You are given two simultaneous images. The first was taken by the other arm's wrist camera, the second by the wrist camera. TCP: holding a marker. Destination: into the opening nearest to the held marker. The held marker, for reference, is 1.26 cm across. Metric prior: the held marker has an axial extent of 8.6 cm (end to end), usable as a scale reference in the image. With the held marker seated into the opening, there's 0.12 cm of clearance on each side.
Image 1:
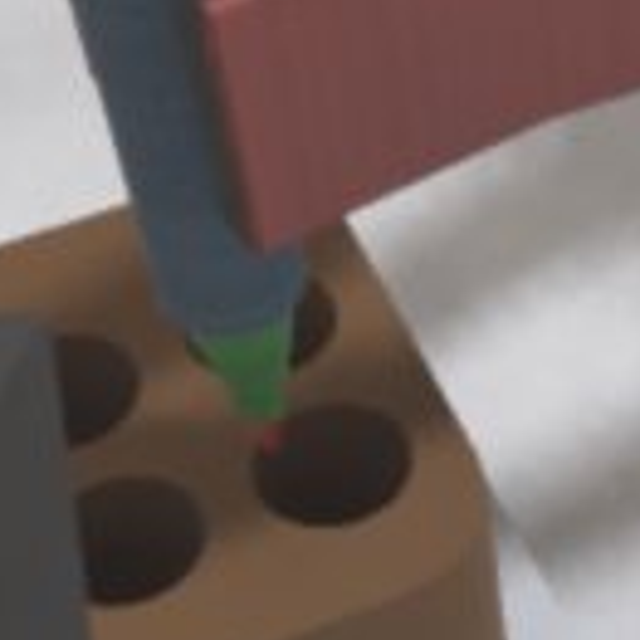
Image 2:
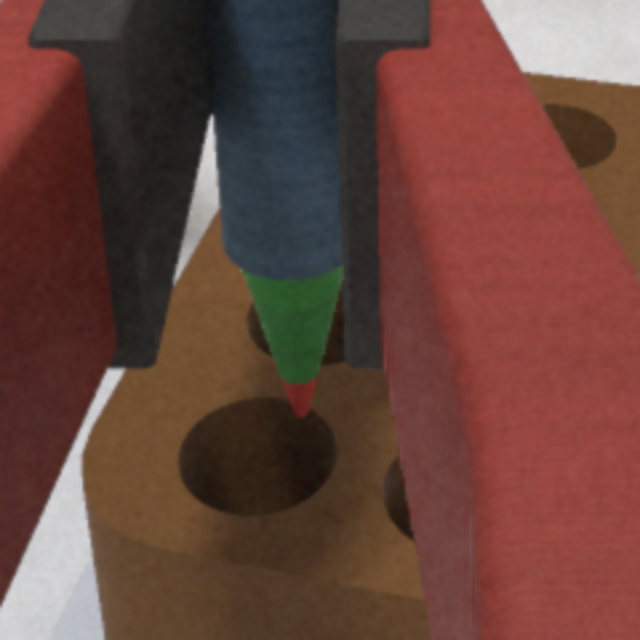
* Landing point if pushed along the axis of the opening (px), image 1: x=274, y=458
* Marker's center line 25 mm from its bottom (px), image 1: x=224, y=252
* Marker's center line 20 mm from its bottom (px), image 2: x=293, y=246
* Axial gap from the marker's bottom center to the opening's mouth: 0.16 cm
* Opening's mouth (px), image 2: x=257, y=453
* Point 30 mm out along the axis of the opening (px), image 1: x=281, y=227
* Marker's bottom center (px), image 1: x=271, y=447
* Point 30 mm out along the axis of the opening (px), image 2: x=240, y=196
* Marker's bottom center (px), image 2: x=301, y=412
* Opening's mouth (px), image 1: x=331, y=464
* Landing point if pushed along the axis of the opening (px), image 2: x=301, y=425
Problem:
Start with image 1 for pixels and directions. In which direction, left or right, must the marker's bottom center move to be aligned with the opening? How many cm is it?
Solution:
0.50 cm right
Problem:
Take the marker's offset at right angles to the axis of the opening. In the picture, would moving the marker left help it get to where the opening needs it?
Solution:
No
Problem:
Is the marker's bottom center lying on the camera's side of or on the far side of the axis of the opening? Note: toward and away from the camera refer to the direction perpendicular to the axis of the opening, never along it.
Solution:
Far side
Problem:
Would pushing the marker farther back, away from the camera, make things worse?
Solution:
Yes
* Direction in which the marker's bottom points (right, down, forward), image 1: [0.02, 0.61, 0.79]
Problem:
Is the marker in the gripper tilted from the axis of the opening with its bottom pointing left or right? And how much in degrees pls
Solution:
0°
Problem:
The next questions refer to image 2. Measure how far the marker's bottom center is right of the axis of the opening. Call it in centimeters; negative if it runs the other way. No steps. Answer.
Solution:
0.43
